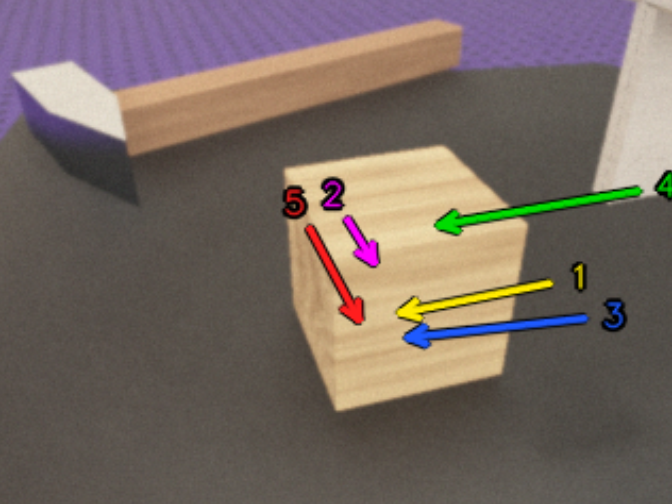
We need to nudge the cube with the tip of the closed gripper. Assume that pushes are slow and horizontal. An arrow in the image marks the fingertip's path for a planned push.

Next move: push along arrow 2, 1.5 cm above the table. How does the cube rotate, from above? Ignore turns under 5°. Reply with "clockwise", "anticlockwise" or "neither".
neither
